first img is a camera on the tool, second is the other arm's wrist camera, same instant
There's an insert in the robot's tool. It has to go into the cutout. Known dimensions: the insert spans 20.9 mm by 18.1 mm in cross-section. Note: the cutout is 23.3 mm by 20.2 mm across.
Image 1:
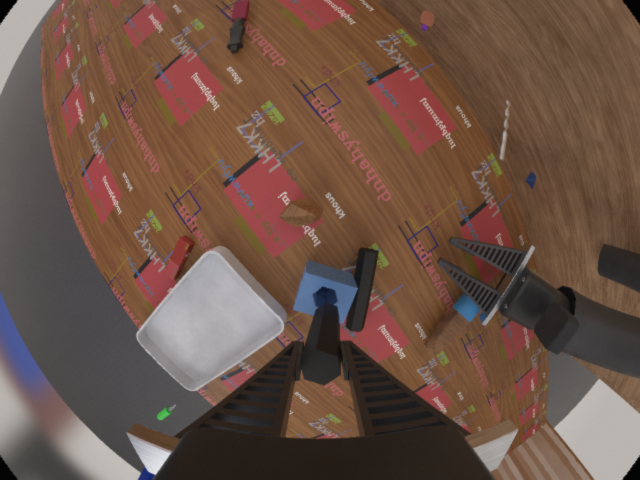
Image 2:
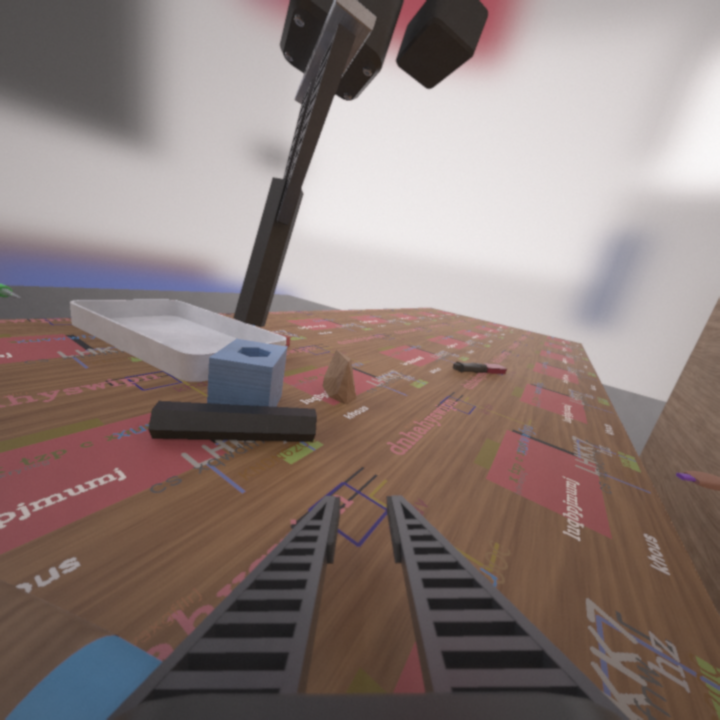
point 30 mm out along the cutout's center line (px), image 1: (326, 314)
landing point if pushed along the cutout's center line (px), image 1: (326, 303)
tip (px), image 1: (327, 313)
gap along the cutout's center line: 20 mm
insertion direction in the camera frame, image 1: [0.00, -0.19, 0.98]
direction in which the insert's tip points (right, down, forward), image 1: [0.07, 0.00, 1.00]
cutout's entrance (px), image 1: (325, 298)
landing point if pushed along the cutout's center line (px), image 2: (247, 351)

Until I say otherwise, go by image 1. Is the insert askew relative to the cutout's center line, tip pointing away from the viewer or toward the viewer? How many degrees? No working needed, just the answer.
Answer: away, 11.0°

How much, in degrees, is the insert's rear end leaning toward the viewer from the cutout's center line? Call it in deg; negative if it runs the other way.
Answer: 11.0

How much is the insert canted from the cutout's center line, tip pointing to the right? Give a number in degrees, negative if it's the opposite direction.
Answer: 3.2

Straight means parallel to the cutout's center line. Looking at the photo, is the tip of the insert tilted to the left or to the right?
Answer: To the right.
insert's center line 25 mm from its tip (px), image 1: (326, 324)
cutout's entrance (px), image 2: (254, 351)
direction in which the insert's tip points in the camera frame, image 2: [-0.32, 0.94, 0.14]
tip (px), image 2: (249, 322)
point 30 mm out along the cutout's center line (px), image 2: (258, 308)
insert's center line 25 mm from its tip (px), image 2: (260, 285)

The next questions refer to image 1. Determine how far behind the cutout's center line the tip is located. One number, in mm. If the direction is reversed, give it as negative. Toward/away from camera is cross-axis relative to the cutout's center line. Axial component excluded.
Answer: 5

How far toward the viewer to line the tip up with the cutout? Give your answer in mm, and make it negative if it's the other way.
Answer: 5

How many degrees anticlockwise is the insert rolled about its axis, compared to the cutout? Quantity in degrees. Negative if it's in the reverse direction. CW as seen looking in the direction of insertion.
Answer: -0.8

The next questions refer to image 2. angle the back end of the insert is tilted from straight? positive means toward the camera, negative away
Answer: -4.6°

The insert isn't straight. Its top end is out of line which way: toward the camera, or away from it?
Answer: away
